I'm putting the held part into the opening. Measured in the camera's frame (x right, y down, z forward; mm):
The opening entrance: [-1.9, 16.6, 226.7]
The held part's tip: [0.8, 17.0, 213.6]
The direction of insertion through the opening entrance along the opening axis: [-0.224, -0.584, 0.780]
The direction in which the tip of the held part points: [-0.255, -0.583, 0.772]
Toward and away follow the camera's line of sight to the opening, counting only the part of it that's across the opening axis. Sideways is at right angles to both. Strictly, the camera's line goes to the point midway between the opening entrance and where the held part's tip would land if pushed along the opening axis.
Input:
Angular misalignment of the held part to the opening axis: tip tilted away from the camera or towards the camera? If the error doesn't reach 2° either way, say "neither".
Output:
neither
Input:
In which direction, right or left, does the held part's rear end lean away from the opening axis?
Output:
Right
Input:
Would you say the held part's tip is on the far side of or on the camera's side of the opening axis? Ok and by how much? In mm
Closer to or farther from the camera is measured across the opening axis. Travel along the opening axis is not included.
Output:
Camera's side, 7.3 mm
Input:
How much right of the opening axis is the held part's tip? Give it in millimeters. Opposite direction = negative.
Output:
2.0
